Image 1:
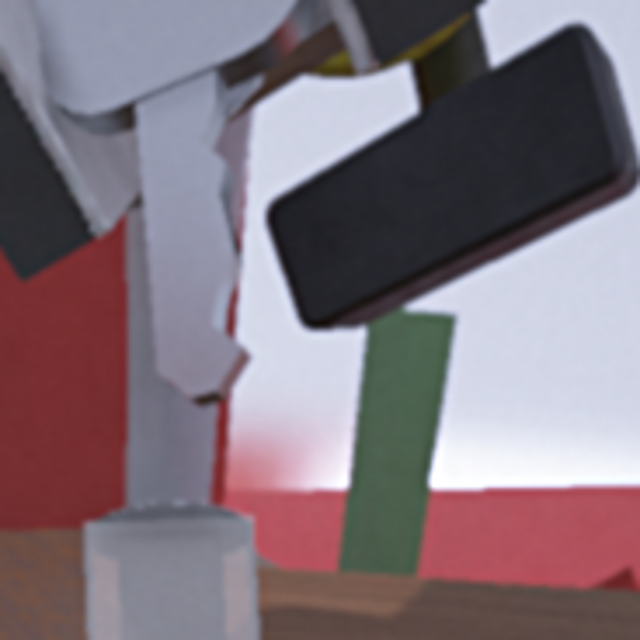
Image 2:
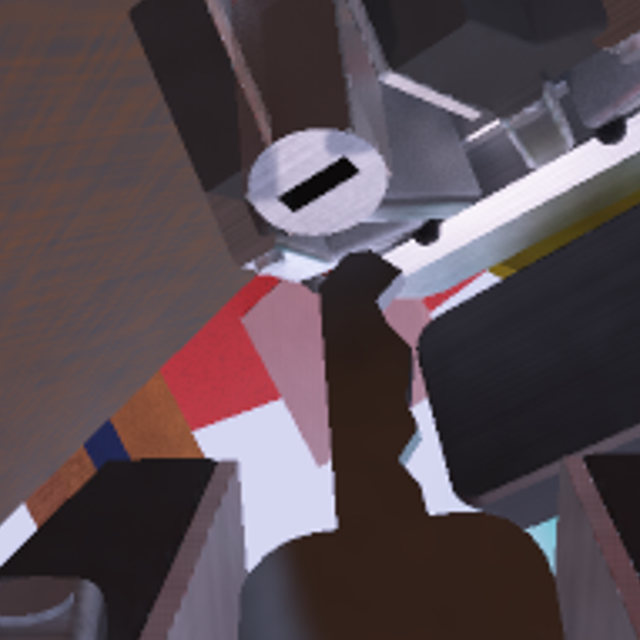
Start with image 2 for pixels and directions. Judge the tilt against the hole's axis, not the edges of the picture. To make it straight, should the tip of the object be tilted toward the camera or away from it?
The tip should be tilted 2° away from the camera.
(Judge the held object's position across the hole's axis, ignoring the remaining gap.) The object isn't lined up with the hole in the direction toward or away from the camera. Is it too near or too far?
Too near
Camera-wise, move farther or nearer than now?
Farther
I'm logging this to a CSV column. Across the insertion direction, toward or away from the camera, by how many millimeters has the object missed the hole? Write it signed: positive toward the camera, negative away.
1.9
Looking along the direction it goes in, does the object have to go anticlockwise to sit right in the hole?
Yes
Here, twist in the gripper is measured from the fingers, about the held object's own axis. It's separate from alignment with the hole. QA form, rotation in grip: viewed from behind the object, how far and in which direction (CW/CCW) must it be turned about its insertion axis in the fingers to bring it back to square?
8° CW
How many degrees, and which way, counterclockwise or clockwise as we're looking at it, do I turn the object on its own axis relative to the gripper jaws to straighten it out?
8 degrees clockwise
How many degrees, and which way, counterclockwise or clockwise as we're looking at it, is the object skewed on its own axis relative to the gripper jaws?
8 degrees counterclockwise
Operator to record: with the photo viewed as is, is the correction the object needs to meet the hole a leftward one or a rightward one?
Leftward
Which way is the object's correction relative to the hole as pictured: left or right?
Left
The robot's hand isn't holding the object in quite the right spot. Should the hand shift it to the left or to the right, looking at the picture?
It should shift it to the left.
